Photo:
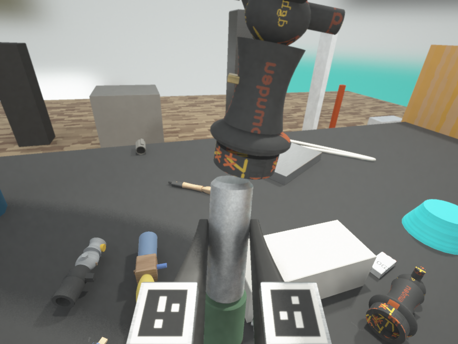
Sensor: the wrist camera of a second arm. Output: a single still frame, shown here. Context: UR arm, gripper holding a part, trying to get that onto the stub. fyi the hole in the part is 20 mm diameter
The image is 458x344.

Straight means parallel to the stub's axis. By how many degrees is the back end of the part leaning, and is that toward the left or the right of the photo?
7°, toward the right.
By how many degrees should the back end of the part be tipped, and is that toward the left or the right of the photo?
7°, toward the left.
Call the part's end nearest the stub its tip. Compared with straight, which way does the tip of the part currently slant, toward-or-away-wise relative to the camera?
Away from the camera
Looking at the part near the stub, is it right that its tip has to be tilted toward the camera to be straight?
Yes
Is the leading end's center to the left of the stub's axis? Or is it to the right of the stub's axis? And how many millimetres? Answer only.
4.6 mm right
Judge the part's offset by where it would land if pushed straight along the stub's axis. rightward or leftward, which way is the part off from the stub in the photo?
rightward
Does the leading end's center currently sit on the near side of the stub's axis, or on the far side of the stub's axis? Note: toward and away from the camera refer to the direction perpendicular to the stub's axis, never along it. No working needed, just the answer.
far side
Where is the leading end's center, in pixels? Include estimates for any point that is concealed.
(243, 164)
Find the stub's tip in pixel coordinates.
(232, 179)
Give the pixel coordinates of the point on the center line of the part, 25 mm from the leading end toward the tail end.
(256, 108)
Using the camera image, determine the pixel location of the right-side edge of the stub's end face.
(248, 180)
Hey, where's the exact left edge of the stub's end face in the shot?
(215, 178)
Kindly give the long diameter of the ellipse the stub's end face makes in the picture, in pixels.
33
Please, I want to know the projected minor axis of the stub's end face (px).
8
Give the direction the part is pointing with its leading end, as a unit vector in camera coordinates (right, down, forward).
[-0.17, 0.88, 0.45]
